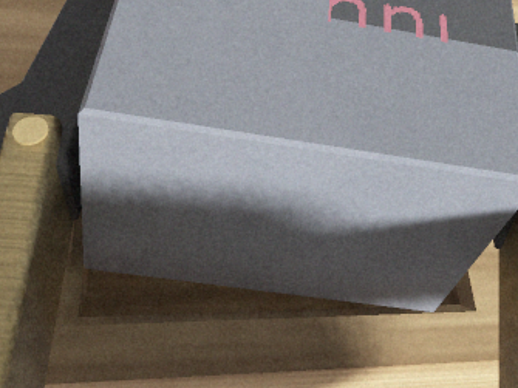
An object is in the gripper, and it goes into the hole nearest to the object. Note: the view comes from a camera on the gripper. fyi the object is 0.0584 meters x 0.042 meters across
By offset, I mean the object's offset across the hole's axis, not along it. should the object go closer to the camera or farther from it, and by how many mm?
farther from the camera, 2 mm

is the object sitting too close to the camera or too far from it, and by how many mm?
too close to the camera, 2 mm

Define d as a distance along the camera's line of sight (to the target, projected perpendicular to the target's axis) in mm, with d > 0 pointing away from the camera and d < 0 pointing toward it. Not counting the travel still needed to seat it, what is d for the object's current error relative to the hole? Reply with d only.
-2

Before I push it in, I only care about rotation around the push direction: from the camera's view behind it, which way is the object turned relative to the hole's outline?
Clockwise
